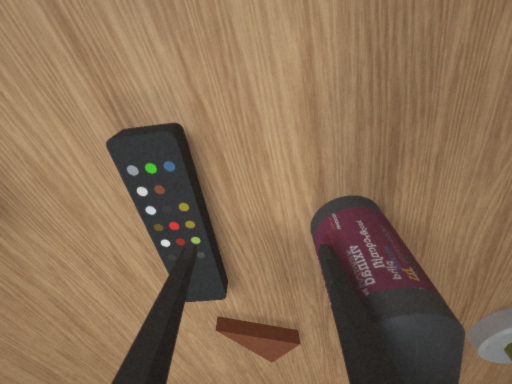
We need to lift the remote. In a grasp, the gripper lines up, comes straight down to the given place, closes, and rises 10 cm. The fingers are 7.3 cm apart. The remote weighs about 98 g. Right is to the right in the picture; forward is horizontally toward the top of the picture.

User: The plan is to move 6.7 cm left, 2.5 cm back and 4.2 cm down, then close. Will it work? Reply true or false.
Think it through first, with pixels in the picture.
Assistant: Open fingertips: (128, 231) and (219, 231)
Their height above the table: 0.7 cm
Way in: clear.
The fingers overlap it by 1.0 cm from their tips.
Width at the pads: 4.3 cm
Once gripped, the pads press on it about 5° from head-on.
Weight: about 98 g
Center of mass: (182, 230), 0.3 cm horizontally from the middle of where it's gripped
The pads can hold that.
Answer: true

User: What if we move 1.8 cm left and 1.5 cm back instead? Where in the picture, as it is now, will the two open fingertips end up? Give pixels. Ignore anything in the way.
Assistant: (171, 265) and (286, 265)

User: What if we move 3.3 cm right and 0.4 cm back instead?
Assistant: (251, 253) and (371, 253)
